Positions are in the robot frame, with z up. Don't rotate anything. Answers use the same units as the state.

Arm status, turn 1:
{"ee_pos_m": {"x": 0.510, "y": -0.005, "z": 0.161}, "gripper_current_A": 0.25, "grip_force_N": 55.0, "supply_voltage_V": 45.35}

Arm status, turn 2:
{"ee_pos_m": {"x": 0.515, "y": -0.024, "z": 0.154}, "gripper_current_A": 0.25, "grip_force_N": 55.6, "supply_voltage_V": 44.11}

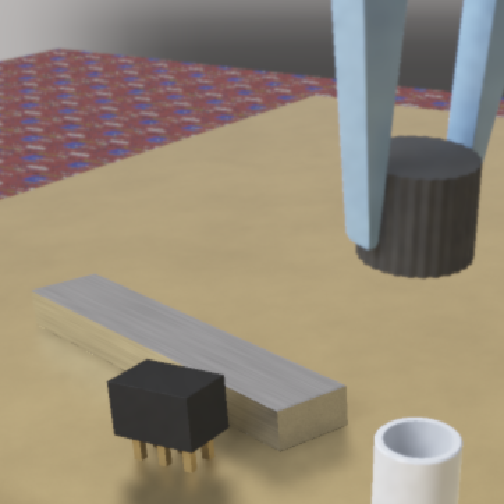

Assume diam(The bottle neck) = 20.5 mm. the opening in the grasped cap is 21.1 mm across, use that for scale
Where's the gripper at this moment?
{"x": 0.515, "y": -0.024, "z": 0.154}
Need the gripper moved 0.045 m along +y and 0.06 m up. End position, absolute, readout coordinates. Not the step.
{"x": 0.515, "y": 0.021, "z": 0.214}
